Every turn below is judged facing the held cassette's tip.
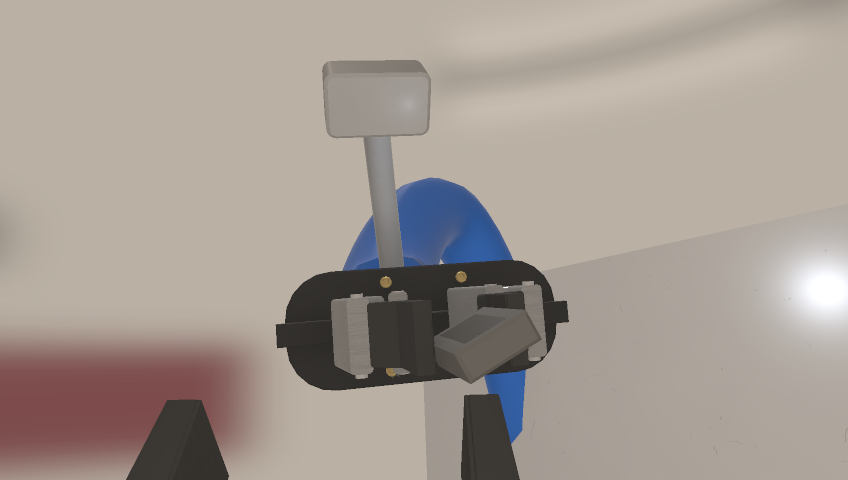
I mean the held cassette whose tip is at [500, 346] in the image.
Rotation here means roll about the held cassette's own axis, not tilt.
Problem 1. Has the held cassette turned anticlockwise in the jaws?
Yes
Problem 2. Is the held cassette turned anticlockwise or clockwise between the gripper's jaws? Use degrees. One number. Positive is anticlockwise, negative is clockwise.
25
